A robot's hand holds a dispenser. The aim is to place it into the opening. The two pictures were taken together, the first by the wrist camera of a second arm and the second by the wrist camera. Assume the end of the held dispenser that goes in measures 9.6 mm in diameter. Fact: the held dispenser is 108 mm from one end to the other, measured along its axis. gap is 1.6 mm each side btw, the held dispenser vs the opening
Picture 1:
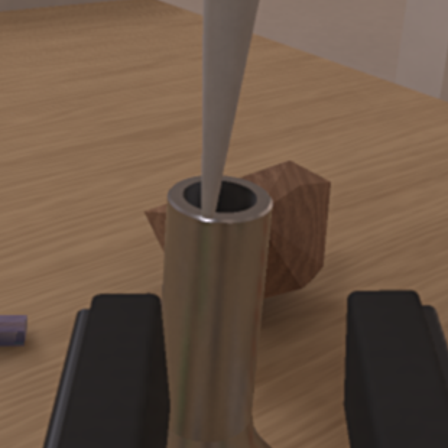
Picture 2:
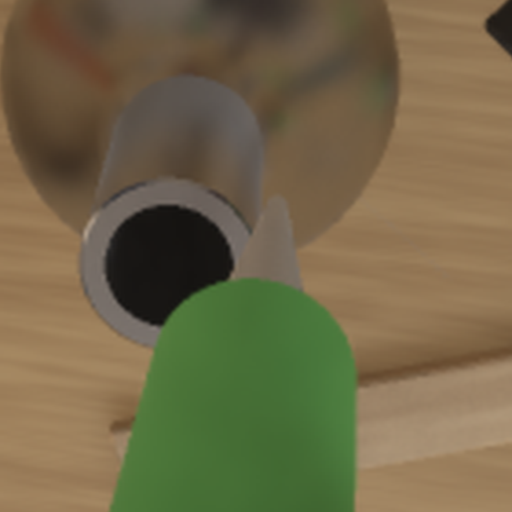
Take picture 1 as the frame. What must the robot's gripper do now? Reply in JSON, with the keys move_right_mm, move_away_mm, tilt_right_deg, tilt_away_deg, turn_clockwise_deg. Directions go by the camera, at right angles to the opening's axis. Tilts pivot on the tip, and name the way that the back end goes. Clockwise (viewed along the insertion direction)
{"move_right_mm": 1.7, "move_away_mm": 12.6, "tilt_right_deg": -2, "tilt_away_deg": -2, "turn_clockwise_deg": 0}
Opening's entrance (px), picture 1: (220, 195)
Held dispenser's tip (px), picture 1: (207, 217)
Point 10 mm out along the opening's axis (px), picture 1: (224, 141)
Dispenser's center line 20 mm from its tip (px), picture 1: (220, 93)
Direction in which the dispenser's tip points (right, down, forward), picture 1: [-0.09, 0.96, 0.28]
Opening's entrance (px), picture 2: (168, 266)
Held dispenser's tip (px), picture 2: (277, 205)
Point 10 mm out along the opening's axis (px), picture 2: (163, 301)
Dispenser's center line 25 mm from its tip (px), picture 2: (264, 292)
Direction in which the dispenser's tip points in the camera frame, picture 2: [0.16, -0.21, 0.96]
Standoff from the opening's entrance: 2.3 mm
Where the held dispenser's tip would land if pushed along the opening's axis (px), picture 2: (276, 198)
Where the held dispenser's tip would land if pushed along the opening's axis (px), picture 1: (206, 230)
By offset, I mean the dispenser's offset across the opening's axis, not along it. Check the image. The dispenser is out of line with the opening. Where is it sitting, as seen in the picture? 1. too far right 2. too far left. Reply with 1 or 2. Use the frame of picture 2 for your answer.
1
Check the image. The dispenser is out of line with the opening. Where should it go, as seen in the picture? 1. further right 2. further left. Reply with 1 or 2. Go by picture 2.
2
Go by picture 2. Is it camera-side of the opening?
Yes.
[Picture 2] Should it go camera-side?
No.
